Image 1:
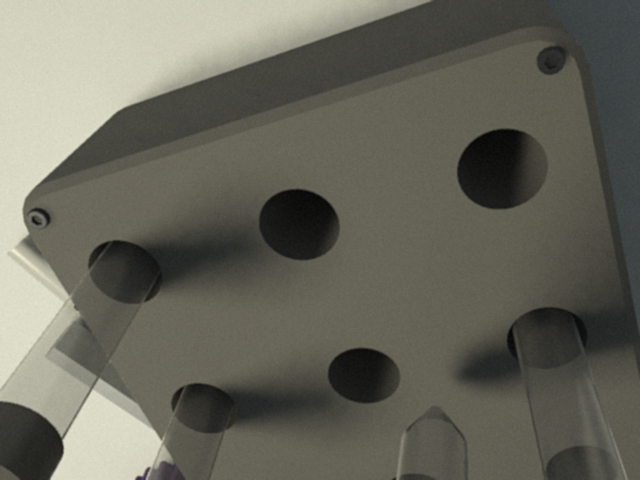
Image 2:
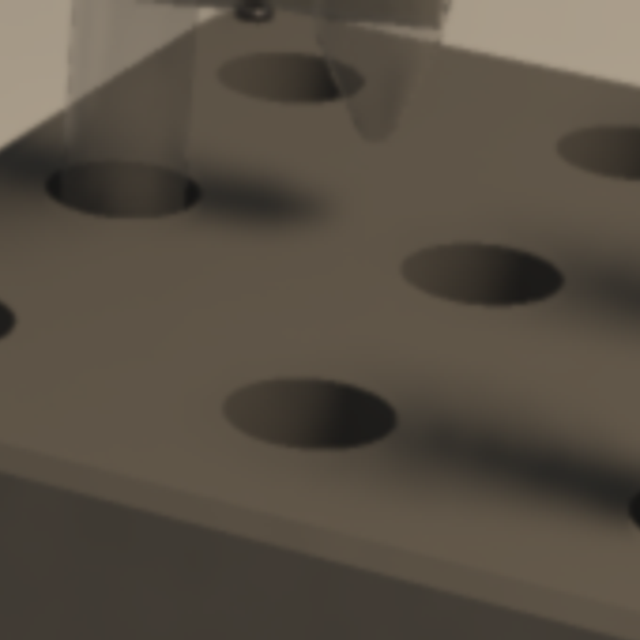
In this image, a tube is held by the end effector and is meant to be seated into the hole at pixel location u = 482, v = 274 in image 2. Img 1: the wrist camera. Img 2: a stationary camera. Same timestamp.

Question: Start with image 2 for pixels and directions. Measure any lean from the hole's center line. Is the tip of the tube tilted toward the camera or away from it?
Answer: away

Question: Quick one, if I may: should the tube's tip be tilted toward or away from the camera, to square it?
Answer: Toward

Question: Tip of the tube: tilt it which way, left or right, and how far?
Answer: 3° to the left

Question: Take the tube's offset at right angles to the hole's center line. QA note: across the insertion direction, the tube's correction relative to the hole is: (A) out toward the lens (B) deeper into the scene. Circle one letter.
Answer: A

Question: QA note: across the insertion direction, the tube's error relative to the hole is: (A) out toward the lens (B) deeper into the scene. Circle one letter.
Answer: B

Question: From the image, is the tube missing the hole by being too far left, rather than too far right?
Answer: Yes

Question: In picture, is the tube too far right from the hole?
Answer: No

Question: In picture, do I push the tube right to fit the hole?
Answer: Yes
